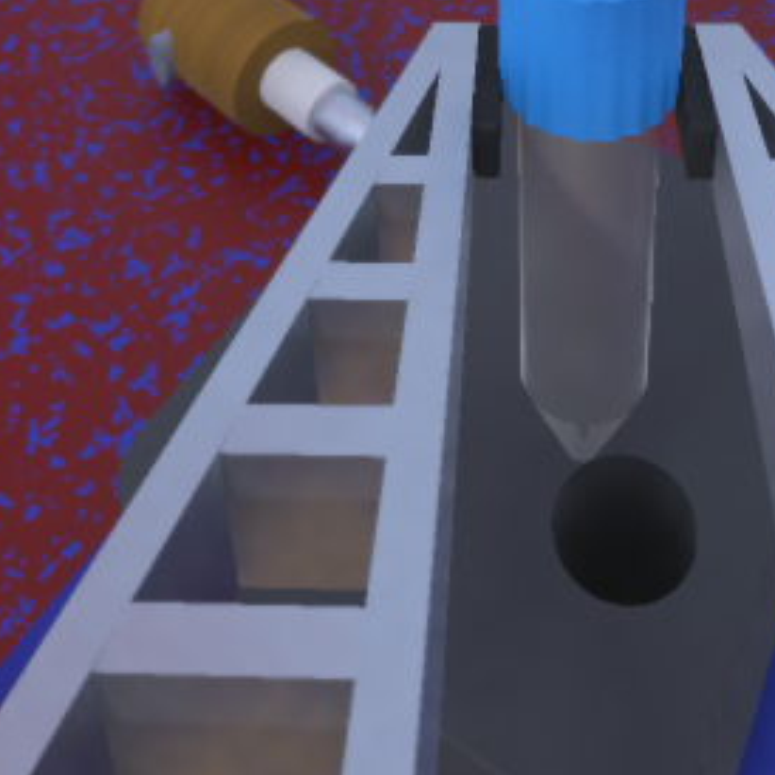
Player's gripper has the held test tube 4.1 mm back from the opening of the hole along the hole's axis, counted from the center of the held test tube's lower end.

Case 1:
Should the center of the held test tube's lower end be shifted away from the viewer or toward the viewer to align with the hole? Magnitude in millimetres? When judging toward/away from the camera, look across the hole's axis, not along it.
Toward, 5.9 mm

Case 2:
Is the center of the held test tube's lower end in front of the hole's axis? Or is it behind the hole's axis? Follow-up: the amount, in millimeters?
Behind, 5.9 mm

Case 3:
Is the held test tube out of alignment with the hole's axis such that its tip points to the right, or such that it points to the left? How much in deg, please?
Left, 1°

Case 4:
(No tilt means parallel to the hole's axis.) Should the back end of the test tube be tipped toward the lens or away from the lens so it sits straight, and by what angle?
Toward the lens, 3°

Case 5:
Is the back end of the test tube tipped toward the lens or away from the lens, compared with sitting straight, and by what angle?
Away from the lens, 3°
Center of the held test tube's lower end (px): [582, 447]
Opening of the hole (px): [624, 525]
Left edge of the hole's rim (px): [551, 521]
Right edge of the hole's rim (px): [697, 530]
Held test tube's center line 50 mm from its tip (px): [589, 90]
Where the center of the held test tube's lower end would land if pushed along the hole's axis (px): [582, 470]
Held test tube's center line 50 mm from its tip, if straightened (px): [576, 109]
